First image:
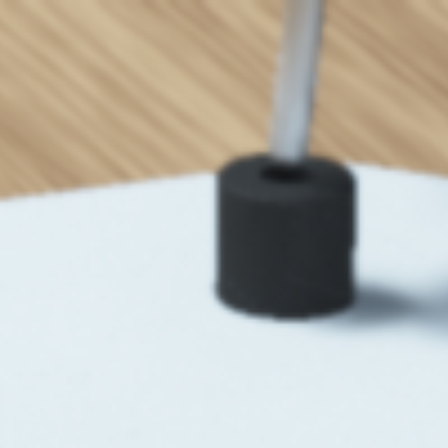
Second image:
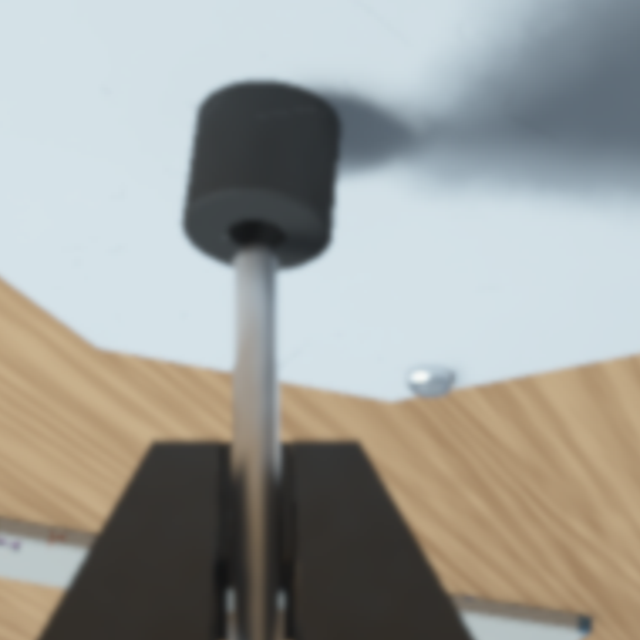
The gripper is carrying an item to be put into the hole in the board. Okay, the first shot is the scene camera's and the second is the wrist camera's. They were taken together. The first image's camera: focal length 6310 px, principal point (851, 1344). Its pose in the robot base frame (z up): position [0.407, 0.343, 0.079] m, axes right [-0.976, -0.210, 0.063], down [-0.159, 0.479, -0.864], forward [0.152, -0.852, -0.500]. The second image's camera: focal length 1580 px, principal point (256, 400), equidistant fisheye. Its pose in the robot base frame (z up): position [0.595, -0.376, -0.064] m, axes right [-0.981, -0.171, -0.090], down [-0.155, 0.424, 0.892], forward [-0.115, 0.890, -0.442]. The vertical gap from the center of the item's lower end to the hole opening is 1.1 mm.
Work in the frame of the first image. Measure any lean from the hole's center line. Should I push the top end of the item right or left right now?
Left
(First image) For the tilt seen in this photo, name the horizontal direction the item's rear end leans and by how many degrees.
Right, 5°
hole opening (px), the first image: (287, 174)
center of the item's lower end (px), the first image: (286, 166)
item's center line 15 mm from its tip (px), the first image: (302, 25)
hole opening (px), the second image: (256, 234)
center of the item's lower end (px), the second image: (255, 248)
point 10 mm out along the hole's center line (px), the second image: (247, 326)
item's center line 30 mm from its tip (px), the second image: (255, 544)
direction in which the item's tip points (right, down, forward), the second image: [0.00, -0.89, 0.45]
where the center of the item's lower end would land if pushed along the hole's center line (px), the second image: (256, 238)
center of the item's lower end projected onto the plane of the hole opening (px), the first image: (286, 176)
